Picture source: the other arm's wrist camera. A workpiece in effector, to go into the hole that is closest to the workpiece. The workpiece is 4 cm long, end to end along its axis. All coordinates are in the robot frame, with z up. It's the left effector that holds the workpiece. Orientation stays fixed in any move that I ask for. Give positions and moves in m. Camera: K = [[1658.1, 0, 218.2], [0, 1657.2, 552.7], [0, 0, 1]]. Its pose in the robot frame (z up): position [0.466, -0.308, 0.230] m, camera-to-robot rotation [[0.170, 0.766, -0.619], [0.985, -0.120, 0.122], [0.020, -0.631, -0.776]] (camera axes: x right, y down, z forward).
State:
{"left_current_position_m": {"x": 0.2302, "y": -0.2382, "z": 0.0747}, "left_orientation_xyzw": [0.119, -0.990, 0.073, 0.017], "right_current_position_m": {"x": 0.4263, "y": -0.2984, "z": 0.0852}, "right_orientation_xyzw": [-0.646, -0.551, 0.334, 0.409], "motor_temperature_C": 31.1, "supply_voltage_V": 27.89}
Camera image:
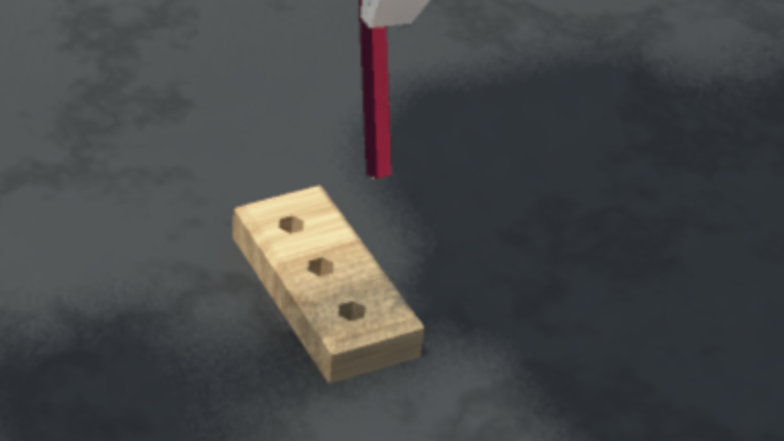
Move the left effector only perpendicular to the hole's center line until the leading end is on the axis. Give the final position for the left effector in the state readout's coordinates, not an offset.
{"x": 0.2276, "y": -0.2396, "z": 0.0747}
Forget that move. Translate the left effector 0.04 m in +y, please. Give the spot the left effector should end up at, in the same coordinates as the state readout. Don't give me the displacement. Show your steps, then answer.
Now at {"x": 0.2302, "y": -0.2382, "z": 0.0747}
Move by {"x": 0.0000, "y": 0.0400, "z": 0.0000}
x: 0.2302 + 0.0000 = 0.2302
y: -0.2382 + 0.0400 = -0.1982
z: 0.0747 + 0.0000 = 0.0747
So: {"x": 0.2302, "y": -0.1982, "z": 0.0747}
